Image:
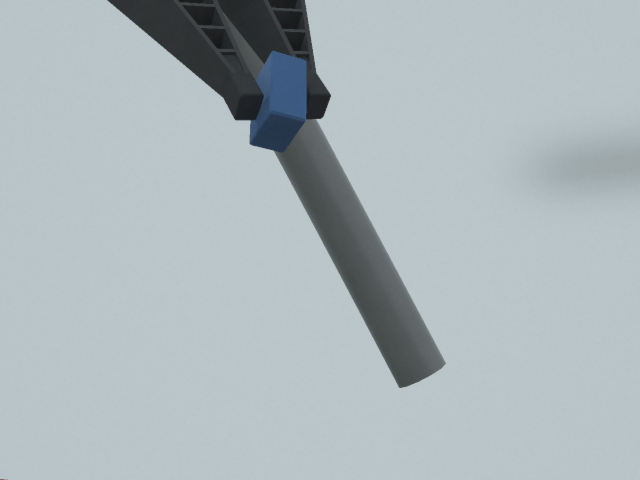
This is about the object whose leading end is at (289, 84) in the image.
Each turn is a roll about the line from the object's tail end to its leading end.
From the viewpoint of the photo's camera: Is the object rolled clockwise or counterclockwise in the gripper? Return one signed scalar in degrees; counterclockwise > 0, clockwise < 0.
-17

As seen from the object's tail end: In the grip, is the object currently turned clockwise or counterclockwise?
Counterclockwise

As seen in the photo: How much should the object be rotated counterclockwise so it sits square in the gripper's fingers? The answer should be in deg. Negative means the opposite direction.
17
